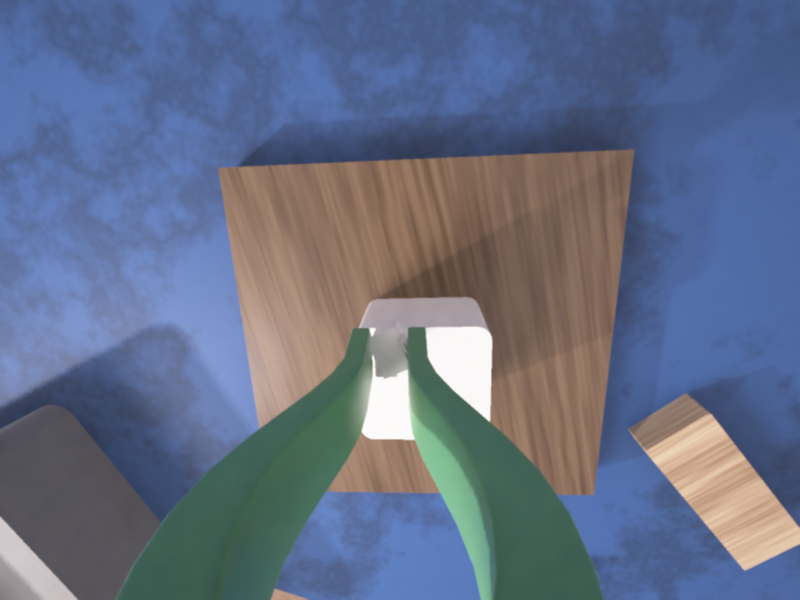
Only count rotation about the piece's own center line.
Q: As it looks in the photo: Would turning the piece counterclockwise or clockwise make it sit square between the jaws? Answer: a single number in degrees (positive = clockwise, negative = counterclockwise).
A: 23

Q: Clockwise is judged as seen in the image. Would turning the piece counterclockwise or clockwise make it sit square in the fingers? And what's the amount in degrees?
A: 23° clockwise

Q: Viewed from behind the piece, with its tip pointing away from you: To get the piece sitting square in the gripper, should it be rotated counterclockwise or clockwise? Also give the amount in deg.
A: 23° clockwise
